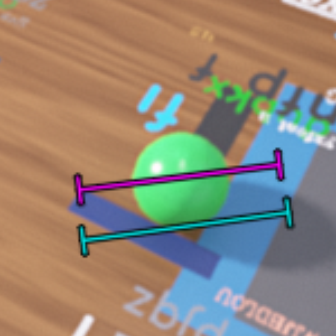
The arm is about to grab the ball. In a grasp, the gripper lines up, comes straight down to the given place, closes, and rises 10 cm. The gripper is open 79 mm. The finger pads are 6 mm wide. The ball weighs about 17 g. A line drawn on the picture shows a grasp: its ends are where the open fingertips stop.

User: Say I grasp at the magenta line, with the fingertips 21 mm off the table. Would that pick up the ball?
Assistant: Yes.
